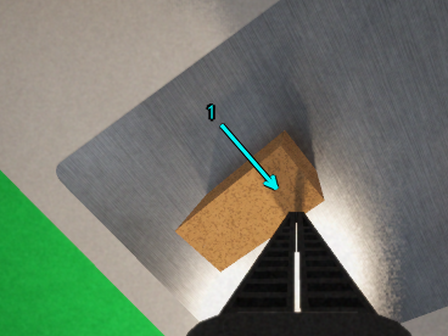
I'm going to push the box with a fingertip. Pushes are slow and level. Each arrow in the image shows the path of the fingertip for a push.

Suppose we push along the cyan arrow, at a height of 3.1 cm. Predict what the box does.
It slides, and turns clockwise by about 35° (seen from above).
